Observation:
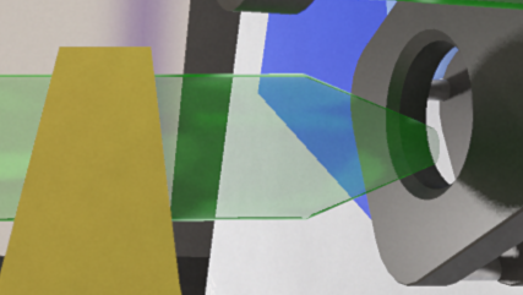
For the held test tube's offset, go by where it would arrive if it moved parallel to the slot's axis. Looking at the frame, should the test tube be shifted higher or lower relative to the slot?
Higher

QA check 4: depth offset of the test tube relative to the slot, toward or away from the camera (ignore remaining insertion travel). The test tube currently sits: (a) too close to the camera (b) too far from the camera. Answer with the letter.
a

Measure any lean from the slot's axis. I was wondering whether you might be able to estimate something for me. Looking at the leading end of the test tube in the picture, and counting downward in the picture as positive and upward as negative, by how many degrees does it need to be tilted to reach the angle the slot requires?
+2.3°

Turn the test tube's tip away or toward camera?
away

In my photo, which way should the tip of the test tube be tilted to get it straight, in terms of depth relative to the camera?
Away from the camera

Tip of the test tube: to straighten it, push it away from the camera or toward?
Away
